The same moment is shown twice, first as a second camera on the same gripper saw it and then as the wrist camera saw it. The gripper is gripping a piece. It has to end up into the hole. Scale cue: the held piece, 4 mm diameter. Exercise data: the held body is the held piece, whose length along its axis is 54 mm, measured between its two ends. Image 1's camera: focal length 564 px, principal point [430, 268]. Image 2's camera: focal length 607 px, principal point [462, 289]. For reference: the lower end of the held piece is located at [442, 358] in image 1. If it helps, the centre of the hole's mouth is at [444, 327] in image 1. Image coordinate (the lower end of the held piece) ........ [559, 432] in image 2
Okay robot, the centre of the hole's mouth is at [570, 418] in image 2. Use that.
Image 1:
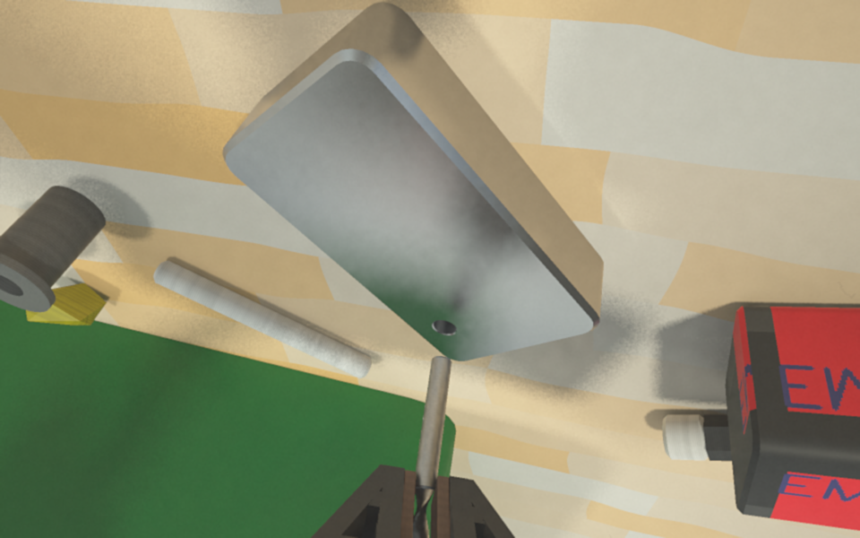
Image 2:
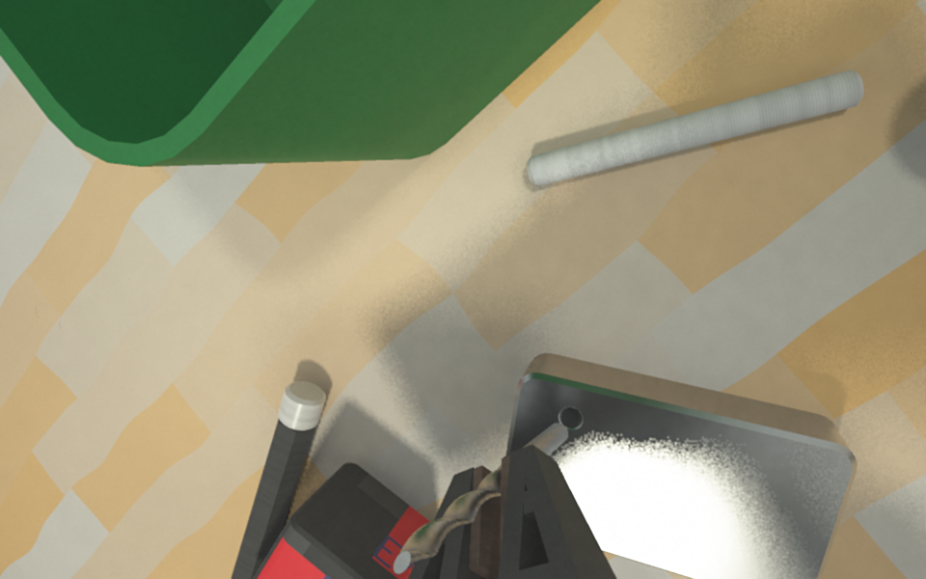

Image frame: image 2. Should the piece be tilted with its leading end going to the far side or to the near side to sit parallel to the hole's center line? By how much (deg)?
2° to the near side
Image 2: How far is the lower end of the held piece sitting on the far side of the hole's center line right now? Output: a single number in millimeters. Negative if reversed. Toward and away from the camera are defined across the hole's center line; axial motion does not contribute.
+0.5
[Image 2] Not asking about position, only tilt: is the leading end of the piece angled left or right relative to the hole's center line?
Right
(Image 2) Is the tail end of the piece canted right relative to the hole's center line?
No
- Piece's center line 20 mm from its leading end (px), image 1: [427, 464]
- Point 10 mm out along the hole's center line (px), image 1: [432, 369]
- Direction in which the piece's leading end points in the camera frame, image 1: [0.14, -0.88, 0.46]
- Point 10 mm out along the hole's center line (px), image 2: [563, 439]
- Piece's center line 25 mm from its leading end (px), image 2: [504, 477]
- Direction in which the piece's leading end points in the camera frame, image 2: [0.50, -0.10, 0.86]
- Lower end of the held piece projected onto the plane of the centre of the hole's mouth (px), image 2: [564, 418]
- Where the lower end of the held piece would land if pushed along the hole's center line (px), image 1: [449, 330]
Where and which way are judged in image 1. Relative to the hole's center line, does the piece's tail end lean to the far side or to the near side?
Far side
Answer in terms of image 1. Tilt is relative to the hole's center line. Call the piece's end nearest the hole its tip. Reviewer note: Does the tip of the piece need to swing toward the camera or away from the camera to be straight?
The tip needs to swing 11° away from the camera.
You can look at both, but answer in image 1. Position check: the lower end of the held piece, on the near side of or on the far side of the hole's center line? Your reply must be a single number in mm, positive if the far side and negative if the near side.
+0.6
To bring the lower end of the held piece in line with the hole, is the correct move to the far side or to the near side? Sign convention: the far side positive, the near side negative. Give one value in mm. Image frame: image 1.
-0.6
